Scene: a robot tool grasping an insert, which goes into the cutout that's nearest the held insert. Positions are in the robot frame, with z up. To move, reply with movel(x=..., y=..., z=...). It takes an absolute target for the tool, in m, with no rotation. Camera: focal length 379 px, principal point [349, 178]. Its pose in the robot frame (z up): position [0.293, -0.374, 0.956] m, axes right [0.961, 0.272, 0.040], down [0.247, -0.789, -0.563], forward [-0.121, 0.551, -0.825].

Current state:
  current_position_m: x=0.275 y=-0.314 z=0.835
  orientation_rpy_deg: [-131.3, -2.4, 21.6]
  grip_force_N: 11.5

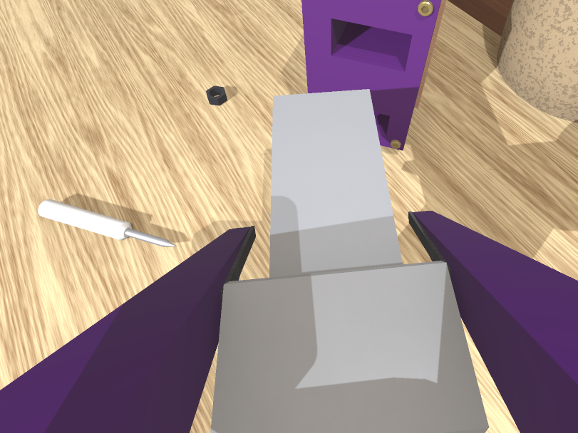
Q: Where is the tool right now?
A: x=0.275 y=-0.314 z=0.835
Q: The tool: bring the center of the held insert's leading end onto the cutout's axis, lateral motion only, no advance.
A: movel(x=0.283, y=-0.314, z=0.836)
